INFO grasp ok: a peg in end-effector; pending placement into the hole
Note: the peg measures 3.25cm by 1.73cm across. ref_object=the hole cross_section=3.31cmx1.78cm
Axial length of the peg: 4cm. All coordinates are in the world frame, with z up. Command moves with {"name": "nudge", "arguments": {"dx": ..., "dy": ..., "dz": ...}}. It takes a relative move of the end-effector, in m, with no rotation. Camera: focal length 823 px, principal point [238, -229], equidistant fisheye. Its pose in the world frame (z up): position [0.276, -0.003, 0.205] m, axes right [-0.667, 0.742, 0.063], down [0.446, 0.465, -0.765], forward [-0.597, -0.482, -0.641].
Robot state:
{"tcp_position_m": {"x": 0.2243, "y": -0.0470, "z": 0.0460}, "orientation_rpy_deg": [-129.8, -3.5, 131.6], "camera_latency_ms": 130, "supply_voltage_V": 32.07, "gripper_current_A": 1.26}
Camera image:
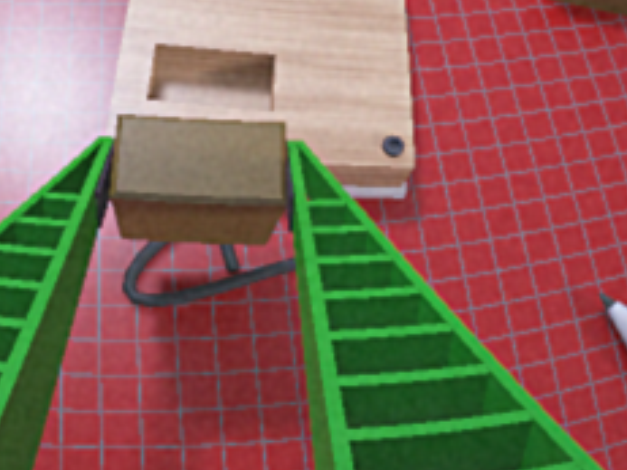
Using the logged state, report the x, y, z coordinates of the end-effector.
{"x": 0.2243, "y": -0.0470, "z": 0.0460}
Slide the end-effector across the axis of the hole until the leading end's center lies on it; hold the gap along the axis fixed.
{"name": "nudge", "arguments": {"dx": -0.0334, "dy": -0.0249, "dz": 0.0000}}
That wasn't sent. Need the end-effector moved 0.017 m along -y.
{"name": "nudge", "arguments": {"dx": 0.0000, "dy": -0.0170, "dz": 0.0000}}
